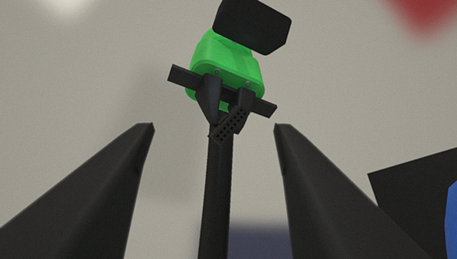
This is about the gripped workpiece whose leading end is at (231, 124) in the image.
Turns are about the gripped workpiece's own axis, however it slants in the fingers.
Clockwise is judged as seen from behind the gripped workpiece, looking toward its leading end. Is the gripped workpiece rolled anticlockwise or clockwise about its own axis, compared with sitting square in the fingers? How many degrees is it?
anticlockwise, 25.8 degrees
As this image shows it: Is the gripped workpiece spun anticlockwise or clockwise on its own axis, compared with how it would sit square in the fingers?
clockwise
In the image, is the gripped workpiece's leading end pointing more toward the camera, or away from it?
toward
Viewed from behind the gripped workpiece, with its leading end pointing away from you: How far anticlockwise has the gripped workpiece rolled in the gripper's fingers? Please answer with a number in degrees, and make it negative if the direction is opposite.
25.8
